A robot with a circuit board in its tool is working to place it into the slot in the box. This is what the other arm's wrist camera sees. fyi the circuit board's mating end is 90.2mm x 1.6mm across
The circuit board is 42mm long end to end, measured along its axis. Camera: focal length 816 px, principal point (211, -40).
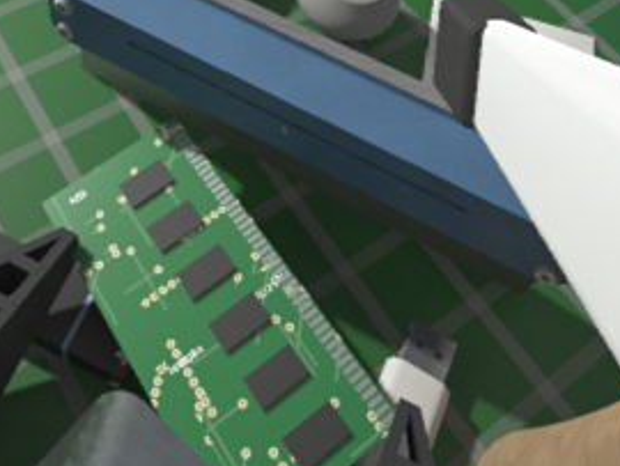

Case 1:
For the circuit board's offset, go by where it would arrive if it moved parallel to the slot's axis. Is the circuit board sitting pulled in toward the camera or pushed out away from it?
Pushed out away from the camera, 18.8 mm.
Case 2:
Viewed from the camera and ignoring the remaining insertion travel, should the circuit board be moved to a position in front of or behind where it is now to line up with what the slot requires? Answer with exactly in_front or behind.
in_front
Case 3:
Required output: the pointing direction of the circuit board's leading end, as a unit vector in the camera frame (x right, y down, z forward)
[0.82, -0.49, 0.28]
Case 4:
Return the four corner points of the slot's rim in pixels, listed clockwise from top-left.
(135, 43), (460, 206), (457, 209), (135, 48)
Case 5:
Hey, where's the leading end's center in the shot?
(273, 249)
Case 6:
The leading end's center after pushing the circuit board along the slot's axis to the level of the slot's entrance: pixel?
(309, 176)
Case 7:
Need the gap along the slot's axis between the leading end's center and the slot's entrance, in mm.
21.9 mm
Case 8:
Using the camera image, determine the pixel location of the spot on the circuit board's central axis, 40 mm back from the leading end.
(132, 353)
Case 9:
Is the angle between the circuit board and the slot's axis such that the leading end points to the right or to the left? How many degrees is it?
right, 27°
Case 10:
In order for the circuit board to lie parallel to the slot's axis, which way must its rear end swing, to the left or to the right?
right
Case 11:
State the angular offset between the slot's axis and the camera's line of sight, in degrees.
59°
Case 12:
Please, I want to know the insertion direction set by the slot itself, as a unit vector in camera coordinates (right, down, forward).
[0.46, -0.64, 0.61]
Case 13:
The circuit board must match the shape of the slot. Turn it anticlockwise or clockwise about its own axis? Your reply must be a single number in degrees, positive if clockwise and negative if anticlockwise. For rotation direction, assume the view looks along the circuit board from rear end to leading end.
9
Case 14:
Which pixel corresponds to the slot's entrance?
(288, 122)
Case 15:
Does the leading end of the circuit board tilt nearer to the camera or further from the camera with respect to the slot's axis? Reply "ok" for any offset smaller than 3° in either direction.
nearer
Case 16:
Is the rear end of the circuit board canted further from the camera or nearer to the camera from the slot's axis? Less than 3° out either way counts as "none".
further
